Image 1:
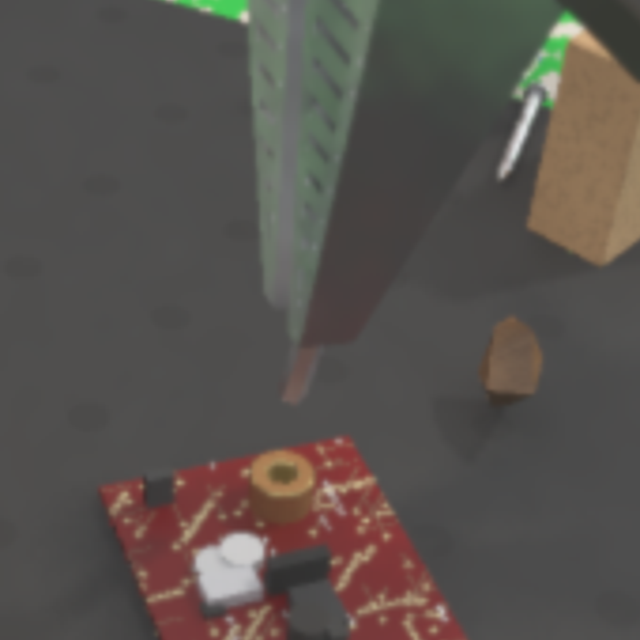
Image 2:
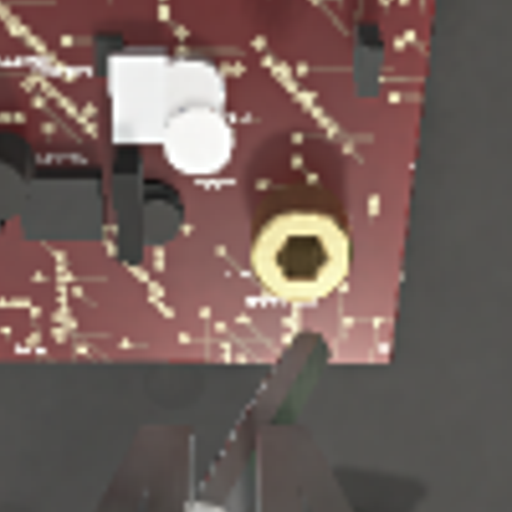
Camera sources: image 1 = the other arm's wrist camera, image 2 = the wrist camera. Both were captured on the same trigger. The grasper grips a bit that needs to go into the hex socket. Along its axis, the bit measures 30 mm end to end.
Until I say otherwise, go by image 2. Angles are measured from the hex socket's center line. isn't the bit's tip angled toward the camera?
no
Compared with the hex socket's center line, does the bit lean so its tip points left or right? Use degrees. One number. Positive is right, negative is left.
19
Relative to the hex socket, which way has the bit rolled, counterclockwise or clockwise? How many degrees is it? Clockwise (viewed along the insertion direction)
Hard to tell from this view: somewhere between 15° clockwise and 16° counterclockwise. A closer look or another angle would help.
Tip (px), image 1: (291, 392)
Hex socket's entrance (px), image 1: (282, 472)
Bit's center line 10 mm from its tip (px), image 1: (302, 360)
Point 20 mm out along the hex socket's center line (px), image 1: (290, 383)
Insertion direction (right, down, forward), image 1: [-0.06, 0.70, 0.71]
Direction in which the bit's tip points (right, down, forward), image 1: [-0.16, 0.43, 0.89]
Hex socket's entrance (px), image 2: (302, 258)
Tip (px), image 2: (309, 348)
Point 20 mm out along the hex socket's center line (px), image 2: (310, 356)
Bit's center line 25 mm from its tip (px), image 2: (227, 489)
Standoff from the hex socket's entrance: 18.0 mm
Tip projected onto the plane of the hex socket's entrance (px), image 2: (302, 261)
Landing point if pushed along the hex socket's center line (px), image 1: (283, 471)
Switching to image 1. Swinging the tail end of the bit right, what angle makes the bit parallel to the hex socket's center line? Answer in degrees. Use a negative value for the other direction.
-7
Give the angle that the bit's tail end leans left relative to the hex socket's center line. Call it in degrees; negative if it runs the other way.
-7
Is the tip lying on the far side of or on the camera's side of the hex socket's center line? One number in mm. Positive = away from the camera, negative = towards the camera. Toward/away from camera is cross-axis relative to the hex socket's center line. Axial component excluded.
0.2
